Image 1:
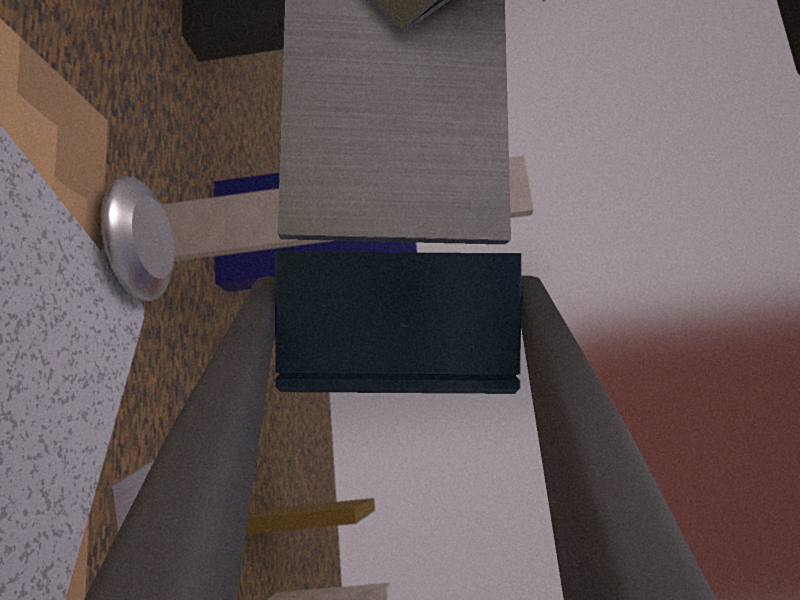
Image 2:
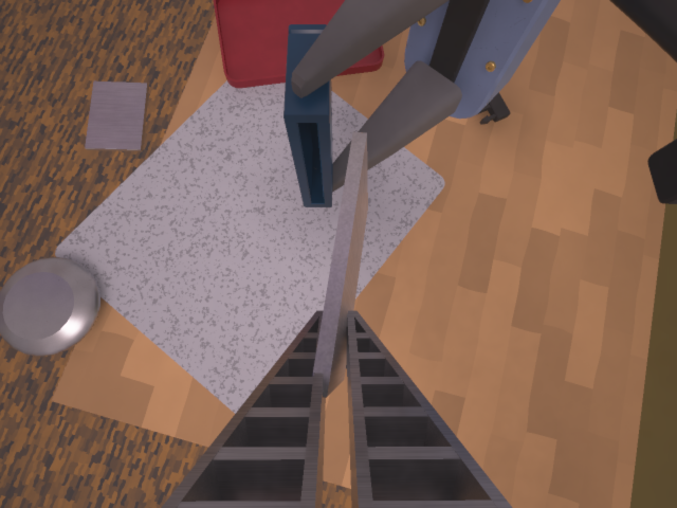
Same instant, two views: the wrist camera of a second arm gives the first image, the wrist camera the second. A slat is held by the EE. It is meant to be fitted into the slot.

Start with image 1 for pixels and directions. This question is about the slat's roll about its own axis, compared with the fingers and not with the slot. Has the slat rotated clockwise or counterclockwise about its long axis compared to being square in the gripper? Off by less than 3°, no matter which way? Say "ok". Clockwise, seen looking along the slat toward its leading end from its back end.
Counterclockwise

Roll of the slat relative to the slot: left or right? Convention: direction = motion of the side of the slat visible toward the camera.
Right

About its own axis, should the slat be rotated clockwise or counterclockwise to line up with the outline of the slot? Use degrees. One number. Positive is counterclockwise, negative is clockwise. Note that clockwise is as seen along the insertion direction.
-5.6

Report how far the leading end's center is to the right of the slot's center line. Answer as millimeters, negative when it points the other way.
-0.7

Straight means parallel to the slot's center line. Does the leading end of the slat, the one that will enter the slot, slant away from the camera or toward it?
toward

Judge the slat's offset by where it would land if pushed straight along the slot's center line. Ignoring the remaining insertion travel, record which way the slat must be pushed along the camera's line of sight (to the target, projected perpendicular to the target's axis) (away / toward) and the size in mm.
Away, 19.0 mm

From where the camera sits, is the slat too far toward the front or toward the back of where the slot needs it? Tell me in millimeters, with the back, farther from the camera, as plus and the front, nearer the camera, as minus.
-19.0 mm
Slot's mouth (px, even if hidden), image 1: [398, 254]
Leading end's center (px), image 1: [395, 240]
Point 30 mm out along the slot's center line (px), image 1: [399, 143]
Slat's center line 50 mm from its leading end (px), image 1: [396, 45]
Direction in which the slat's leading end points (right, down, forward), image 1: [0.00, 0.99, -0.14]
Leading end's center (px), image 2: [362, 177]
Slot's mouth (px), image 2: [313, 172]
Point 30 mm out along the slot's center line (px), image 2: [311, 245]
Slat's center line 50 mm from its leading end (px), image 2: [343, 304]
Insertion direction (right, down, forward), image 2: [0.00, -0.96, 0.29]
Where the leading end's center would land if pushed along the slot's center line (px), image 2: [362, 173]
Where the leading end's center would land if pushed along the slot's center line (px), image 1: [395, 248]
